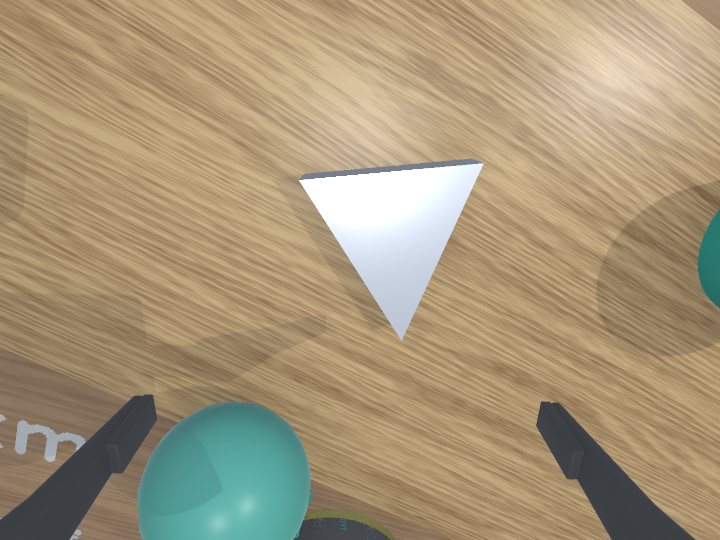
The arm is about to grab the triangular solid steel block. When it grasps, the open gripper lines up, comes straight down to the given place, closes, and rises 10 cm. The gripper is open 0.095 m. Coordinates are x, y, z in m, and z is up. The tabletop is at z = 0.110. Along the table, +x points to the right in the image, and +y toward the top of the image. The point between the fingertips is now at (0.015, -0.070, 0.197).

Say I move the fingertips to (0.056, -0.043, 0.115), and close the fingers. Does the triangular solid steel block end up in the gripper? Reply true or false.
false
